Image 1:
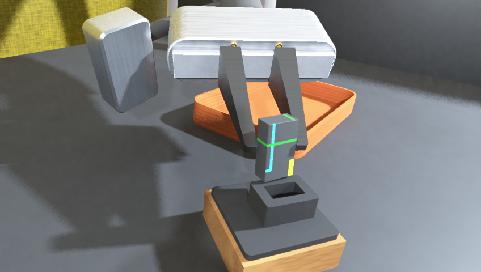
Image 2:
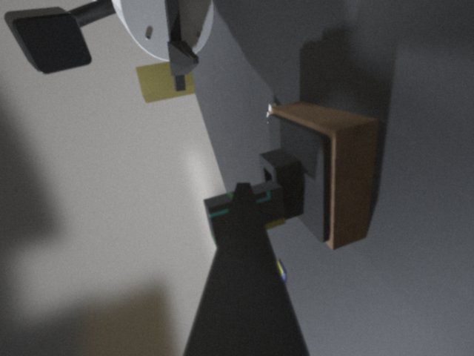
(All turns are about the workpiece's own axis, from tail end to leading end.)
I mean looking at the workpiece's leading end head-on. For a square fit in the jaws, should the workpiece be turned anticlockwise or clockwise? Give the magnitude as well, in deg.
anticlockwise, 21 deg
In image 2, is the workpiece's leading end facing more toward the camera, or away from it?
away
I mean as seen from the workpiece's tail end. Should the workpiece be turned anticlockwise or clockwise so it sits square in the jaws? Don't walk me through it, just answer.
clockwise
